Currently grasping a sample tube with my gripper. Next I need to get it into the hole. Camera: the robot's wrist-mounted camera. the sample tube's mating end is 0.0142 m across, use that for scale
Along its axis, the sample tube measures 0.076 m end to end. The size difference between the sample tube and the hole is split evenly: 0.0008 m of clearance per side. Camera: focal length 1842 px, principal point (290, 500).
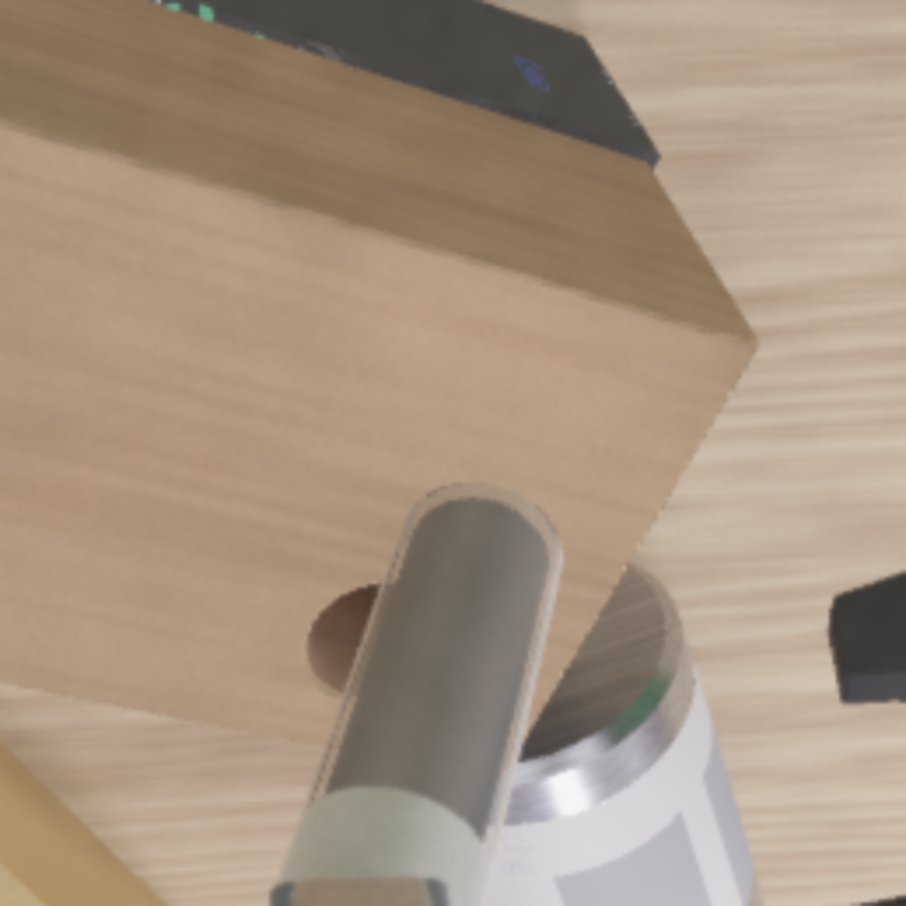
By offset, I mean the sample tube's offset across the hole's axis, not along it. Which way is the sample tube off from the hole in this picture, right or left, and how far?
Right, 11.7 mm
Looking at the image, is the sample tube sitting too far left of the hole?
No
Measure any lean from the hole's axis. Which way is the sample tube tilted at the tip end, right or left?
Right
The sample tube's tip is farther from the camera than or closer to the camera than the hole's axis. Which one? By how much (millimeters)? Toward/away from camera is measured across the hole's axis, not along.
closer, 25.5 mm
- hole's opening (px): (382, 645)
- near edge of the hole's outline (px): (365, 589)
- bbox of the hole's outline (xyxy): [307, 586, 457, 701]
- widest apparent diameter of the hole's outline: 152 px
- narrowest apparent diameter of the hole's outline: 113 px
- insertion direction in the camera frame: [-0.12, -0.59, 0.80]
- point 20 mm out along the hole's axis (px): (416, 782)
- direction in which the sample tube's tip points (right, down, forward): [0.25, -0.58, 0.78]
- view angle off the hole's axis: 42 degrees
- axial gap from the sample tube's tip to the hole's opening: 19.3 mm
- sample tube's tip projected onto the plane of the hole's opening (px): (441, 420)
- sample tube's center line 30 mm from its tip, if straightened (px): (566, 790)
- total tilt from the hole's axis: 22 degrees
